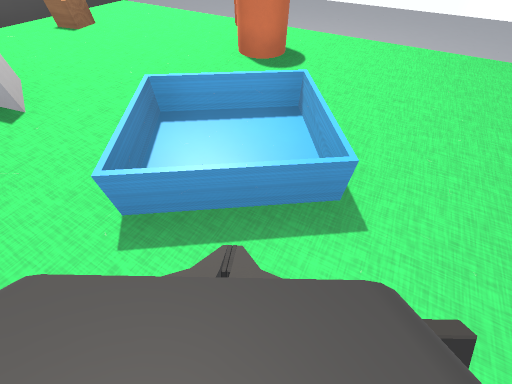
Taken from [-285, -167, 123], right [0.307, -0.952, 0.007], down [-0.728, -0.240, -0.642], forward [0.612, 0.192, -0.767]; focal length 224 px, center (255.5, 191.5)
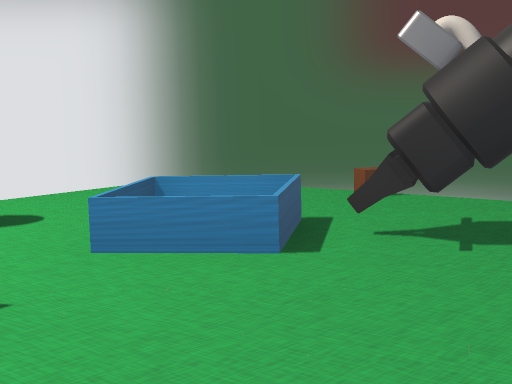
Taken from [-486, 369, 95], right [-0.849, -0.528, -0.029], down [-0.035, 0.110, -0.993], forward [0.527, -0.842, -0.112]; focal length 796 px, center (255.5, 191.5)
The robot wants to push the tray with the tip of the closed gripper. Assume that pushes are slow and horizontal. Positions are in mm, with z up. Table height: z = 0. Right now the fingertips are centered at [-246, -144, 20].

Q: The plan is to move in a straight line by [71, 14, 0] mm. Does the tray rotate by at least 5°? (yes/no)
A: yes
